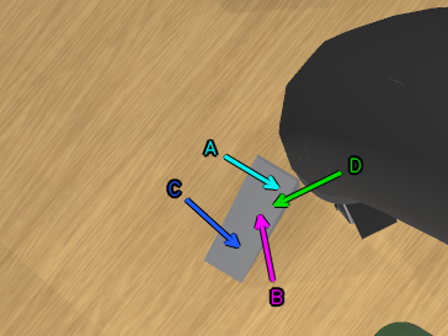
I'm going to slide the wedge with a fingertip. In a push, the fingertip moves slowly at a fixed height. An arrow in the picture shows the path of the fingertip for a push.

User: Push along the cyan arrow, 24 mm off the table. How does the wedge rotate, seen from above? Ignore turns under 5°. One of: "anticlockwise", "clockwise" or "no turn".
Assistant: clockwise
